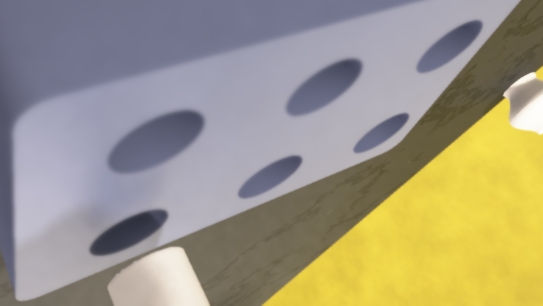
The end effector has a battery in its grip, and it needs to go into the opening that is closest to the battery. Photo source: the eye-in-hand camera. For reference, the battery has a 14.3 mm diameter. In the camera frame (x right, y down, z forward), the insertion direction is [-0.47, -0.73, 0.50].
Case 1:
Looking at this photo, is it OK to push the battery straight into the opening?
Yes. It's lined up and straight, so slide it straight in.
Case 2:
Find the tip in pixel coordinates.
(145, 267)
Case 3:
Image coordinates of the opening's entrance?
(129, 232)
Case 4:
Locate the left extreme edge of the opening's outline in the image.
(90, 252)
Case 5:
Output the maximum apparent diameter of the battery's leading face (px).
85 px
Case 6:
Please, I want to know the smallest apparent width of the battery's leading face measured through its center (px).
23 px
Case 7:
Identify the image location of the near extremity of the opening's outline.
(124, 219)
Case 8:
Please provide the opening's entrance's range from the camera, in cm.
11.8 cm
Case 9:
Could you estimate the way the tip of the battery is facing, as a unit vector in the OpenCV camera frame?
[-0.46, -0.73, 0.50]
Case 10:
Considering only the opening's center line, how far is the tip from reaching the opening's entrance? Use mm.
6.8 mm
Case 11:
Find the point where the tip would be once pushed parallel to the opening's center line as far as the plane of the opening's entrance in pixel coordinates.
(130, 233)
